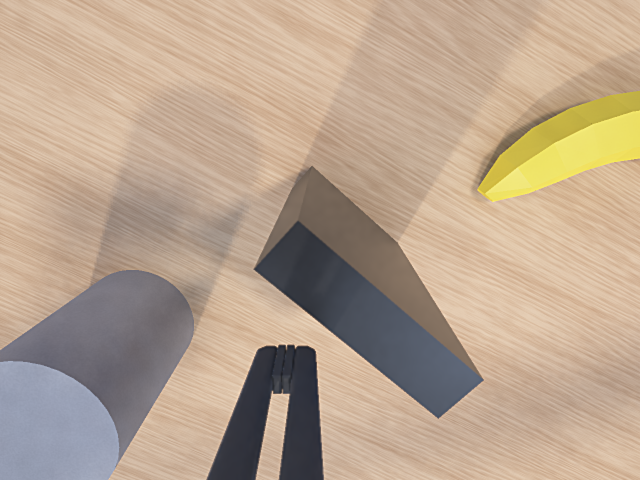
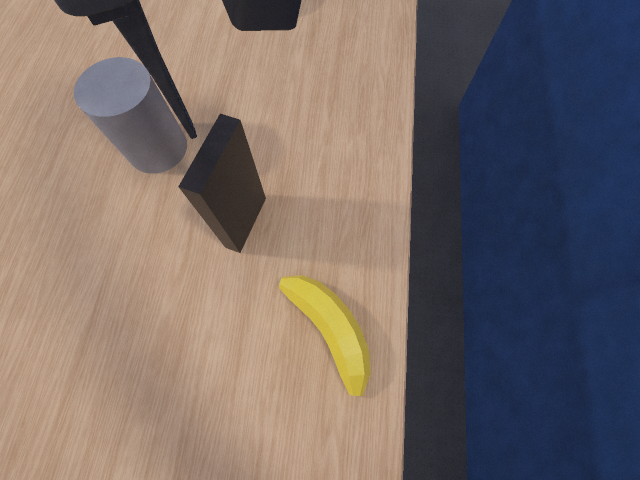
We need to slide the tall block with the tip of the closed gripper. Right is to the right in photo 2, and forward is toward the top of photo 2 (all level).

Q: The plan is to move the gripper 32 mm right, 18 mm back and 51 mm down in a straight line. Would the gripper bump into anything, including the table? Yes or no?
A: Yes
